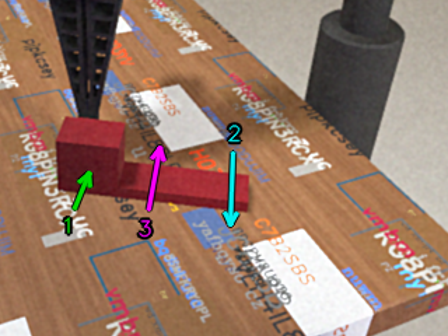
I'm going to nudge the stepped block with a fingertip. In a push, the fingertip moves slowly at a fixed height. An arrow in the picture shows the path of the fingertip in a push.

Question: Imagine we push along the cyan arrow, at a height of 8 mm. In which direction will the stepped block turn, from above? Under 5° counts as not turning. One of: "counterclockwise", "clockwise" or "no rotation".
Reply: clockwise
